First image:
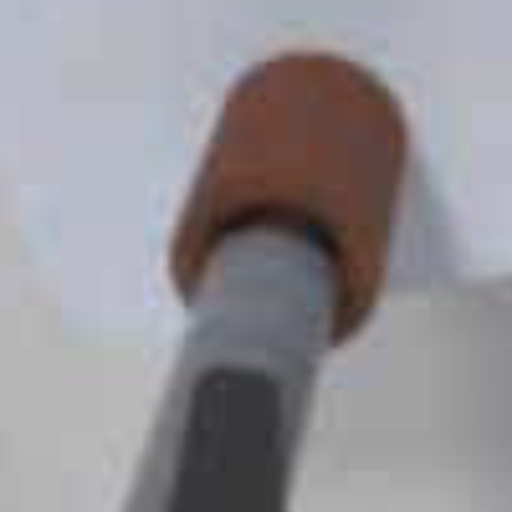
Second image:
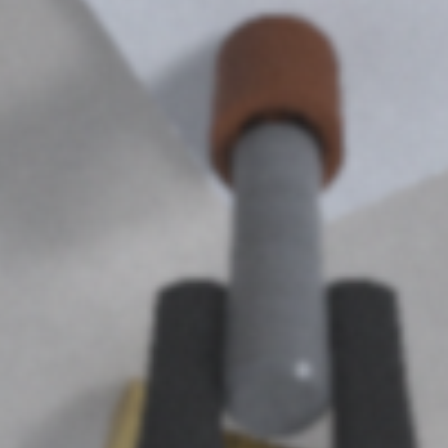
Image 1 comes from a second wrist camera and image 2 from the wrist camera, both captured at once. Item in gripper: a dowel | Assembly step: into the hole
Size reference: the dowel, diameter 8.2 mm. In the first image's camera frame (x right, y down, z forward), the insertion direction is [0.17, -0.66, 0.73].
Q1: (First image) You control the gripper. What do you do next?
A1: It's lined up and straight, so guide it straight in.
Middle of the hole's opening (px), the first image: [274, 272]
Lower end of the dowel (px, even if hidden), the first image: [272, 282]
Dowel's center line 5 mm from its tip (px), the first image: [258, 329]
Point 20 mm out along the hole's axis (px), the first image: [213, 481]
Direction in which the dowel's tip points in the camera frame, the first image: [0.17, -0.66, 0.73]
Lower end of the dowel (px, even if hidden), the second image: [276, 157]
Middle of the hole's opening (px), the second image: [276, 151]
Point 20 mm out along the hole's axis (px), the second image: [276, 277]
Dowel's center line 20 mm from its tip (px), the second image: [276, 285]
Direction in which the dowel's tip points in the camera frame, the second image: [0.00, -0.53, 0.85]
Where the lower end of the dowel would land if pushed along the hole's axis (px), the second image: [276, 151]
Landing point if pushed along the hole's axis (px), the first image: [275, 272]
